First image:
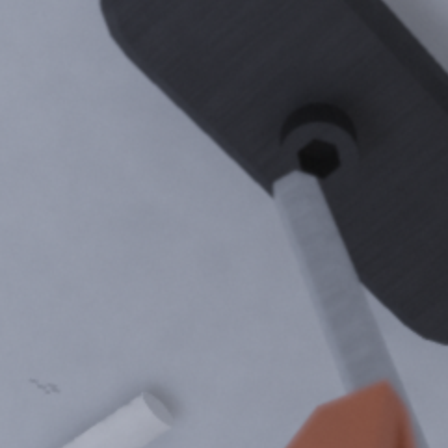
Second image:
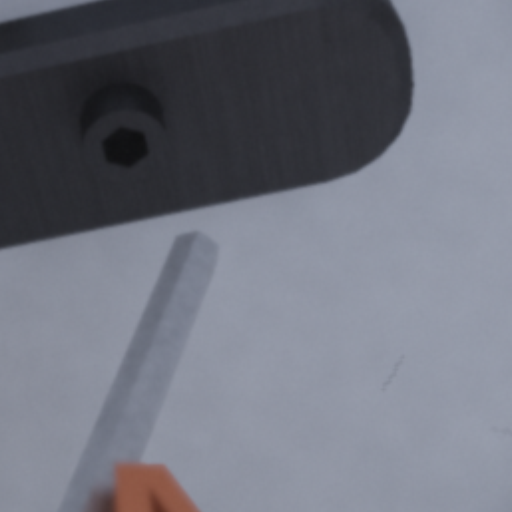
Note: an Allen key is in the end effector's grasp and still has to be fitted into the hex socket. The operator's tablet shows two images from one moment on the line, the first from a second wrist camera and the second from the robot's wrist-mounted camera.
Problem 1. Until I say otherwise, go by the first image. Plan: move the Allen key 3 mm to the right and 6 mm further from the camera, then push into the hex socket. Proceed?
Not yet. Tilt the Allen key's back end 15 degrees to the left and 16 degrees nearer to the camera, pivoting on its tip. Turn it 14 degrees anticlockwise, as seen from its back end. Then make that move, and push it straight in.
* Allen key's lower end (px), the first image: [293, 187]
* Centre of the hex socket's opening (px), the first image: [318, 159]
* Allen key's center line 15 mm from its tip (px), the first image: [331, 282]
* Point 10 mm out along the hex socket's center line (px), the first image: [319, 194]
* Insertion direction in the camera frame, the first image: [-0.07, -0.48, 0.87]
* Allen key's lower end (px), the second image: [197, 247]
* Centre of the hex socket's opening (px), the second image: [125, 147]
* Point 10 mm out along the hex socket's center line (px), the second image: [131, 196]
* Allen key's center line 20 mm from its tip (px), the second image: [142, 382]
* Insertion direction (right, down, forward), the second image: [-0.02, -0.61, 0.79]
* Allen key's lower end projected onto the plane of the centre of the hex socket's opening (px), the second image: [179, 147]
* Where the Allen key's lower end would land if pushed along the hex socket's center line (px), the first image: [295, 117]
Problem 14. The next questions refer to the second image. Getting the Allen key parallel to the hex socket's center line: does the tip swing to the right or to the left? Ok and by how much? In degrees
22 degrees left
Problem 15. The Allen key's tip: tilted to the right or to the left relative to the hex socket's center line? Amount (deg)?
22 degrees right
